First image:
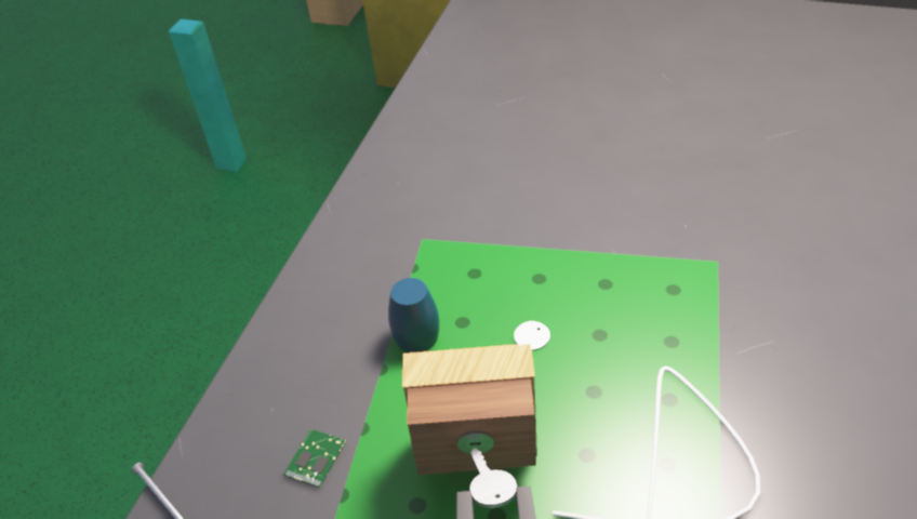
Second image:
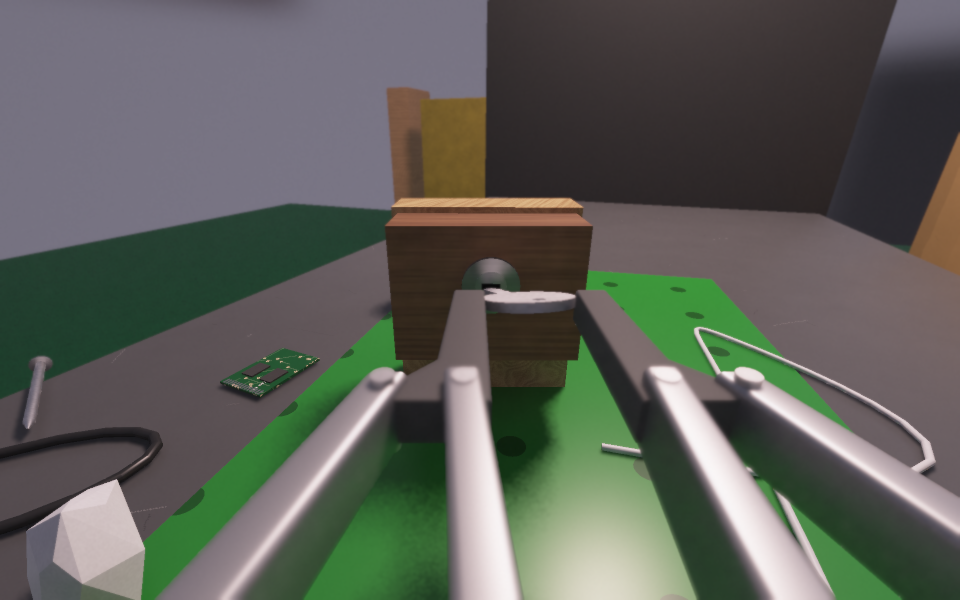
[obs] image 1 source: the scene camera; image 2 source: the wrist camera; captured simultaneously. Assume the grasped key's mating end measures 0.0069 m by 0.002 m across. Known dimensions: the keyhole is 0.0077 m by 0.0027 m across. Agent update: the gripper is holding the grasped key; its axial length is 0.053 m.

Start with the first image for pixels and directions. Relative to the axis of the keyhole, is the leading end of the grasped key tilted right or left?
left
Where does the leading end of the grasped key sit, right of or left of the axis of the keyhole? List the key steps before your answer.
Leading end at (474, 449), keyhole at (475, 443)
Gap along the axis ≈ 4.2 mm
Pushed straight in, it lands at (474, 443)
Its miss has a component of 1.0 px left
Scale that way ≈ 1.53 px/mm
Offset = 1.0 / 1.53 = 0.7 mm
Answer: left
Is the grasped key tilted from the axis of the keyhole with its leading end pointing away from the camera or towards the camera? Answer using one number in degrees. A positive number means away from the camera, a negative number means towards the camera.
+16
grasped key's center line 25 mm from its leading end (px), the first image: (486, 474)
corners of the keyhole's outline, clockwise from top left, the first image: (469, 443), (481, 442), (481, 444), (469, 445)
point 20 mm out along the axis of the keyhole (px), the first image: (477, 470)
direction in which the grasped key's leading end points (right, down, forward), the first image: [-0.29, -0.44, 0.85]
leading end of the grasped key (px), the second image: (489, 290)
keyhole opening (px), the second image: (490, 286)
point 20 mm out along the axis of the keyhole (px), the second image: (492, 305)
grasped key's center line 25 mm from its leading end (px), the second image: (512, 297)
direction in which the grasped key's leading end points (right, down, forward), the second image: [-0.27, -0.11, 0.96]
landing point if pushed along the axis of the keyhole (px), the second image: (489, 287)
